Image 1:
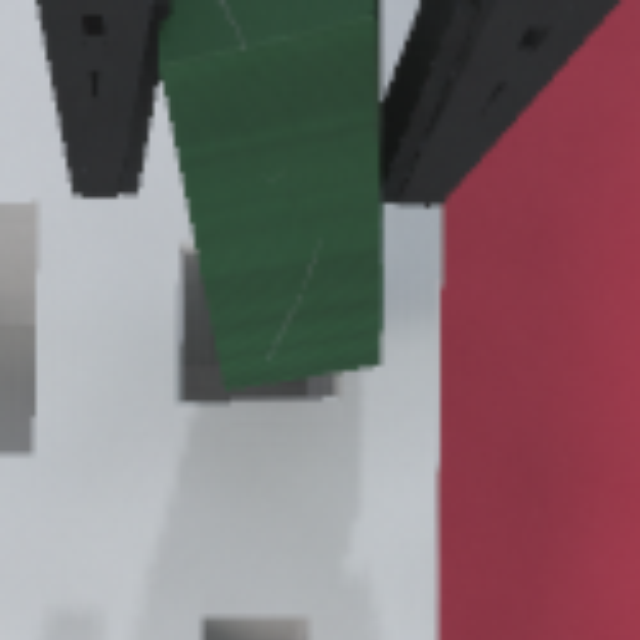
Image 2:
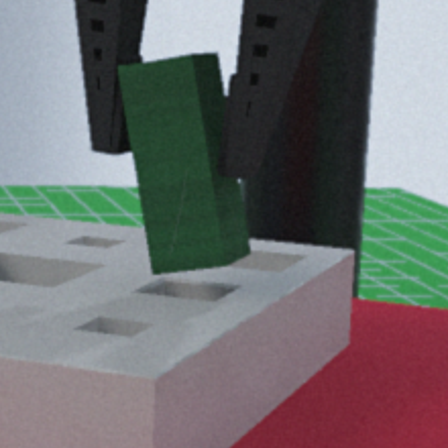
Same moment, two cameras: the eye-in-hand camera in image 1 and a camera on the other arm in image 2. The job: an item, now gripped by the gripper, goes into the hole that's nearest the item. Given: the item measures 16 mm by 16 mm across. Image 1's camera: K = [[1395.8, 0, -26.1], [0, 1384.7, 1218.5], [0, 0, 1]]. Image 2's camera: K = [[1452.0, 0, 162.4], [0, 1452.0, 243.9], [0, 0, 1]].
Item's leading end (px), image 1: (303, 304)
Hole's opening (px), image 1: (260, 320)
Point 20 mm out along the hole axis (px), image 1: (287, 181)
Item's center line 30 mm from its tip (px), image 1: (279, 72)
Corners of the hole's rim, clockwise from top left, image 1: (185, 248), (339, 242), (336, 393), (182, 397)
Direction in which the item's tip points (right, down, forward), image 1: [0.29, 0.02, 0.96]
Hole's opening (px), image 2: (188, 288)
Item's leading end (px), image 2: (202, 264)
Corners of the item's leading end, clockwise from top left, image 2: (152, 275), (180, 262), (251, 254), (226, 266)
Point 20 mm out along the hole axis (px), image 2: (192, 193)
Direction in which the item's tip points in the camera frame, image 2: [0.16, 0.98, 0.09]
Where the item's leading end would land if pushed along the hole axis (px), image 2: (201, 292)
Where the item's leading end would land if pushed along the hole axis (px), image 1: (294, 340)
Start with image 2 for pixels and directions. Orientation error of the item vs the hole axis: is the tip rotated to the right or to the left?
Right
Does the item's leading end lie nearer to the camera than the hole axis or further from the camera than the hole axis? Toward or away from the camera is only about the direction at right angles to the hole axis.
Nearer
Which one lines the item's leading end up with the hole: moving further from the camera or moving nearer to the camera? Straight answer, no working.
Further
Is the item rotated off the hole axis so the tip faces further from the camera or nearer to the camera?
Nearer
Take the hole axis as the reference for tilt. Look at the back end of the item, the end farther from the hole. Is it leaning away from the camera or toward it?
Away
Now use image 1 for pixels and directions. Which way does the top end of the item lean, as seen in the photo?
Left
